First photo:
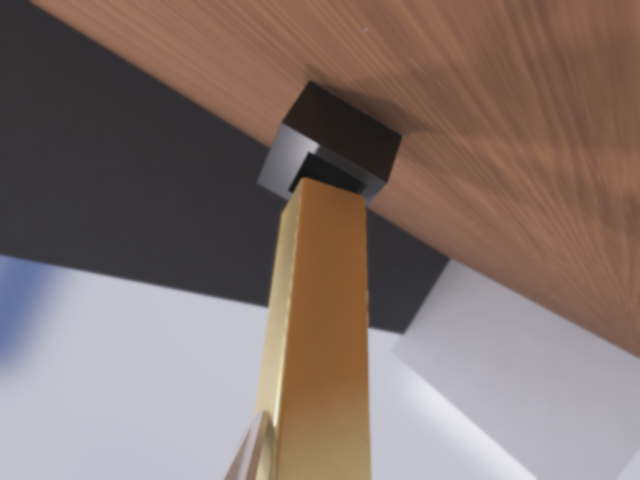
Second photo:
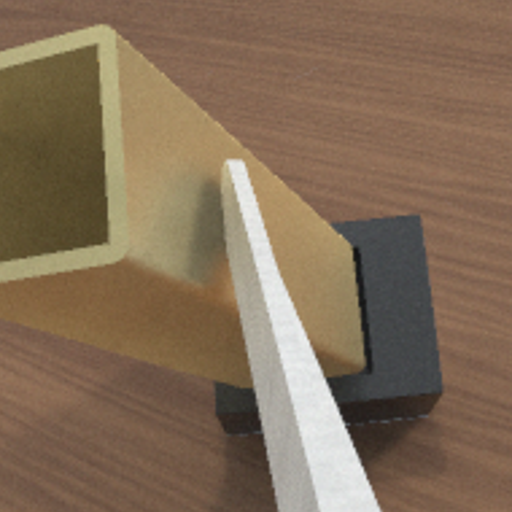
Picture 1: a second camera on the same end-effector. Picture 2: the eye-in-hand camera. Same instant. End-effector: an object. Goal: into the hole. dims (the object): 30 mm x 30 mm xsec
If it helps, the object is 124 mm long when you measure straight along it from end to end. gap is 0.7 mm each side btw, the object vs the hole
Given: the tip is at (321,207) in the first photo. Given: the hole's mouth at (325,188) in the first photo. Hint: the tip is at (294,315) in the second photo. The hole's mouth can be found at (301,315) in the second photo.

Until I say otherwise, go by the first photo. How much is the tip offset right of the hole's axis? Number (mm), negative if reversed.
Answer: +2.3

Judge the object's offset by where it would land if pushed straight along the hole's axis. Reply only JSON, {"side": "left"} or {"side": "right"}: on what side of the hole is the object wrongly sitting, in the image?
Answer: {"side": "right"}

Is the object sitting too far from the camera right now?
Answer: No

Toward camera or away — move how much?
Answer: 3.2 mm away from the camera.

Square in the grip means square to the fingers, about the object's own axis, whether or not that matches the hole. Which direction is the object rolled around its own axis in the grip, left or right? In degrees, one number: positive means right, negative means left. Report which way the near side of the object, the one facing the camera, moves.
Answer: -0.7

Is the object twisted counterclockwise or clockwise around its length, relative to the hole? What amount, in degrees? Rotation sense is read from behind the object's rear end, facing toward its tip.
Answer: 0.0°

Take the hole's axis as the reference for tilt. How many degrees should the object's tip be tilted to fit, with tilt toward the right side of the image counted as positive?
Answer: 15.9°

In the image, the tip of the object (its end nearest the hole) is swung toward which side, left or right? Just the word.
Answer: left
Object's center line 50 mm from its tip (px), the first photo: (315,309)
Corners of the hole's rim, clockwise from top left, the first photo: (308,150), (368,185), (339,219), (287,190)
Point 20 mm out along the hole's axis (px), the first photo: (311,217)
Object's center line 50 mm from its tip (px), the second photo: (218,274)
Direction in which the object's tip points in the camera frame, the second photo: [0.43, 0.28, 0.86]
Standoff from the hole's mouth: 14.8 mm
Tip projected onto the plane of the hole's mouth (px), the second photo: (294,330)
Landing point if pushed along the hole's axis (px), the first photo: (331,186)
